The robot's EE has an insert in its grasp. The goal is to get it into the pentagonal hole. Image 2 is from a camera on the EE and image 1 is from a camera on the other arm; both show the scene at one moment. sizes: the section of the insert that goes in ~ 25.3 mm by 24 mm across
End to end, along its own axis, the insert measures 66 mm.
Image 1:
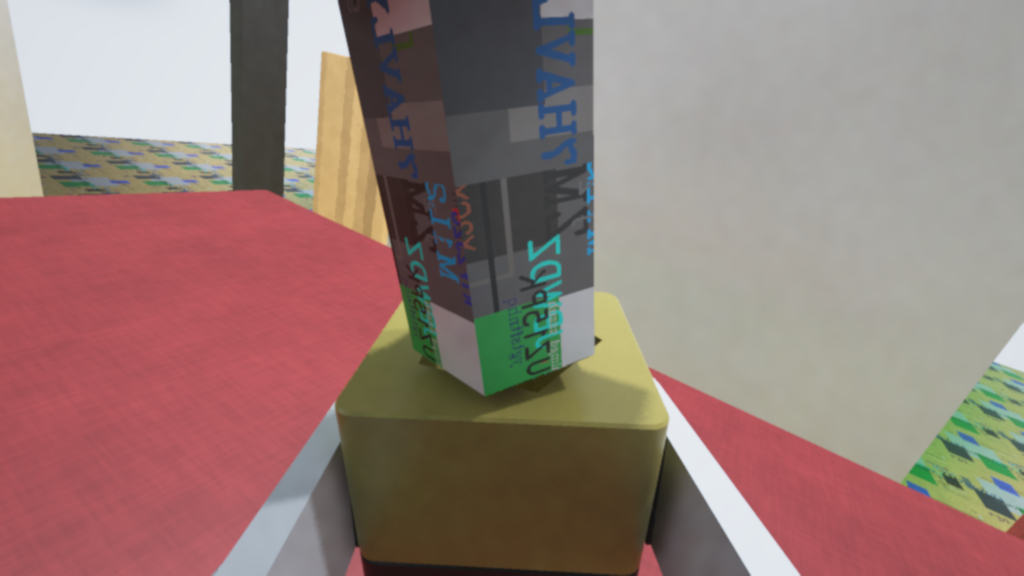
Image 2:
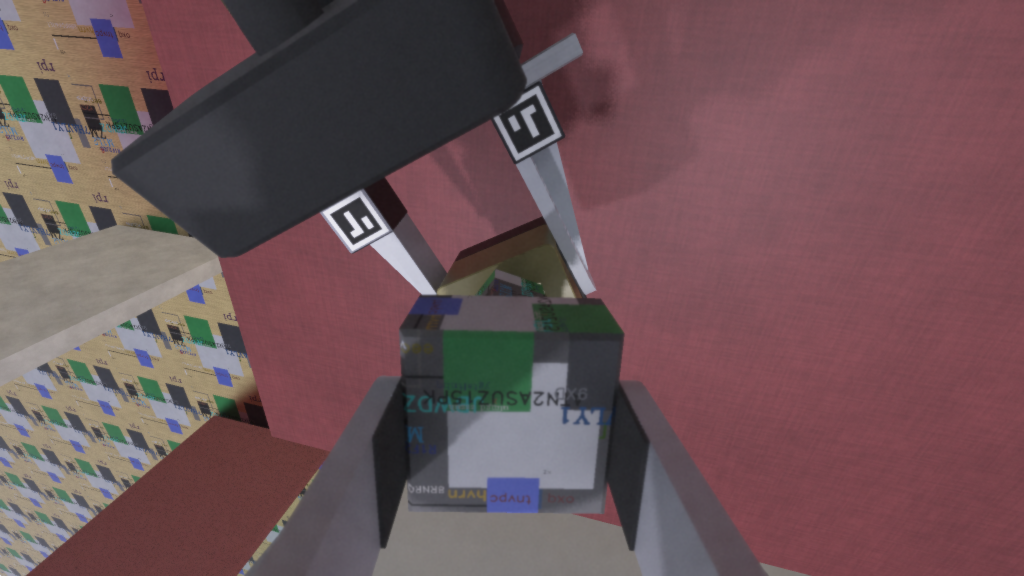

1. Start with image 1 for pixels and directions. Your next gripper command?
Tilt the insert's rear end 6° right and 3° away from the camera, pivoting on its tip. Twist it 26° counterclockwise, as seen from its rear end. Shift the insert 7 mm away from the camera. Then push it straight in.
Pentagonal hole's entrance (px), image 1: (507, 336)
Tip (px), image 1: (506, 340)
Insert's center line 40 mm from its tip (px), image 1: (472, 21)
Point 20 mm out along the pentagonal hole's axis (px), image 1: (509, 215)
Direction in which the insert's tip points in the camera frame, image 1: [0.08, 0.90, 0.43]
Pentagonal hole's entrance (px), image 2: (516, 319)
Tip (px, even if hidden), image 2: (507, 306)
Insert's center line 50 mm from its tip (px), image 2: (508, 385)
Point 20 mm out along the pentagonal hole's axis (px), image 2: (513, 349)
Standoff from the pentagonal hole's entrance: 3 mm
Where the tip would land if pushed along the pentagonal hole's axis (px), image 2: (508, 302)
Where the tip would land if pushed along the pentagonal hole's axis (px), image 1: (506, 358)
